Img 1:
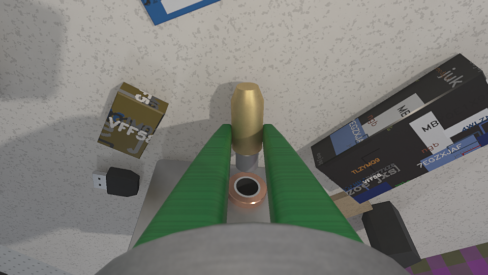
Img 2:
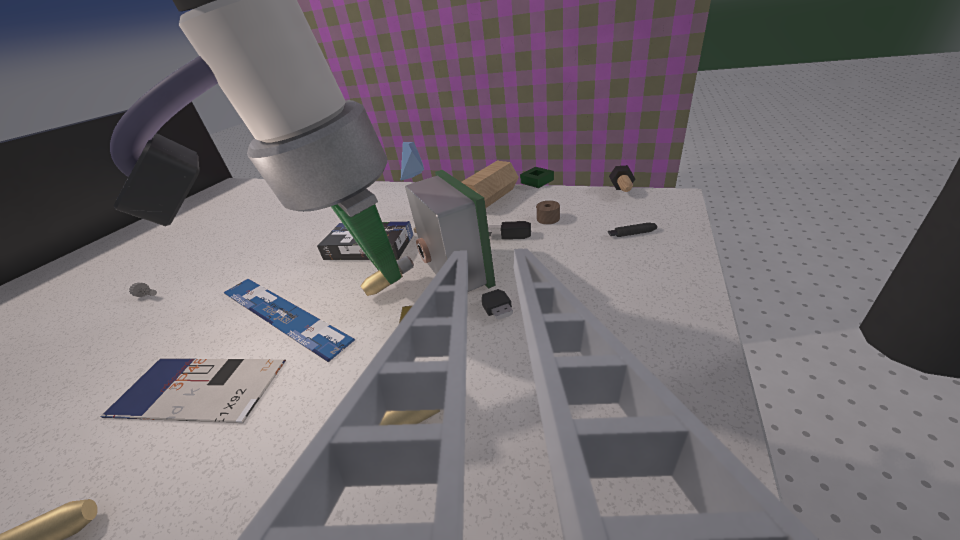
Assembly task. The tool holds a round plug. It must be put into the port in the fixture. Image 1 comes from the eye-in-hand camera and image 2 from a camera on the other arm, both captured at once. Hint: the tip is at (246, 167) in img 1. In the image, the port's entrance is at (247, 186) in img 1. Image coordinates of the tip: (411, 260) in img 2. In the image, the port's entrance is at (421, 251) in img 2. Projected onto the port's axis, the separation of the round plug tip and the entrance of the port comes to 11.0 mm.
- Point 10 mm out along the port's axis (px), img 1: (249, 174)
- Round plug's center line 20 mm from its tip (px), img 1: (247, 136)
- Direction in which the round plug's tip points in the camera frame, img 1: [0.00, 0.85, 0.53]
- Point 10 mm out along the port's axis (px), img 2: (410, 255)
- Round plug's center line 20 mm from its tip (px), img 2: (391, 273)
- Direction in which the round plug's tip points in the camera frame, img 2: [0.78, -0.54, 0.31]
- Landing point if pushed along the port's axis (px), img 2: (422, 256)
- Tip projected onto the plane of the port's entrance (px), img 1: (244, 180)

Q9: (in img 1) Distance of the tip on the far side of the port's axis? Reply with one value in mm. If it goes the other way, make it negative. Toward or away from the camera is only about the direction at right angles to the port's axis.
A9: 3.9

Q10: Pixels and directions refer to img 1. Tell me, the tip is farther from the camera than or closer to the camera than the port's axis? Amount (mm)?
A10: 3.9 mm farther

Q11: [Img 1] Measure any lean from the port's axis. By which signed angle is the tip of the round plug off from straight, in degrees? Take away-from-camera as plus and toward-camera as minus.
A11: -8°

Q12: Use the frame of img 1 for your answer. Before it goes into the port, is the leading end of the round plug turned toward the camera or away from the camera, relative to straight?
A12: toward

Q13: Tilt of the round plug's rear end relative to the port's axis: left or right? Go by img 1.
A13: Left

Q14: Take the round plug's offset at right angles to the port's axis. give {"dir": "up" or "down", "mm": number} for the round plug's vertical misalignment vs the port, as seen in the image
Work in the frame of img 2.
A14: {"dir": "down", "mm": 4.4}

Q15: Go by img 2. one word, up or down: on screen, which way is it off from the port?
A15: down
